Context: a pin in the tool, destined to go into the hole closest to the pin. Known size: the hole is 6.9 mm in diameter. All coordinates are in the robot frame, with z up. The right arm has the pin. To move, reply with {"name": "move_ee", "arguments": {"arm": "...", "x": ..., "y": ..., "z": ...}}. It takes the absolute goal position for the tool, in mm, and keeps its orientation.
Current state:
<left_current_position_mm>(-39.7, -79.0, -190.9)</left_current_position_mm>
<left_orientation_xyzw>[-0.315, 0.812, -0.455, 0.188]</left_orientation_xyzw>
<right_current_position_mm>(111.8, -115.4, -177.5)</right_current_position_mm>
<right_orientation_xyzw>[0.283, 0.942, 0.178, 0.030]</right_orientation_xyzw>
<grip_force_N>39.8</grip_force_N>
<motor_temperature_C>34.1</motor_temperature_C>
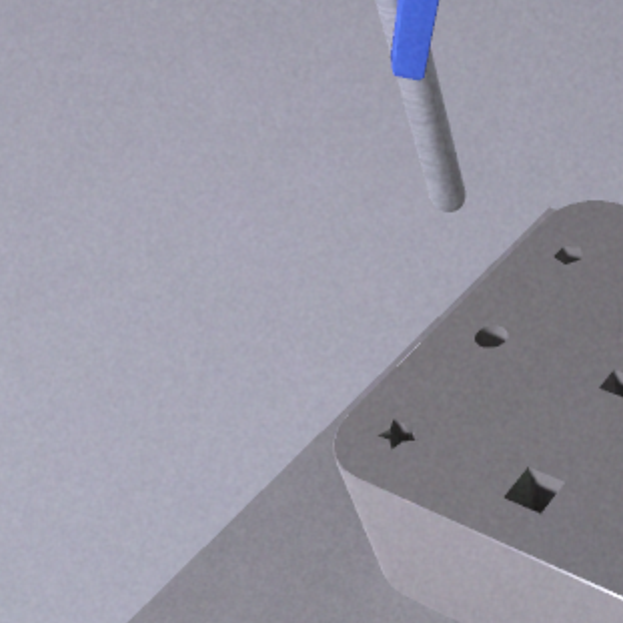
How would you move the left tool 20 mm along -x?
{"name": "move_ee", "arguments": {"arm": "left", "x": -59.7, "y": -79.0, "z": -190.9}}
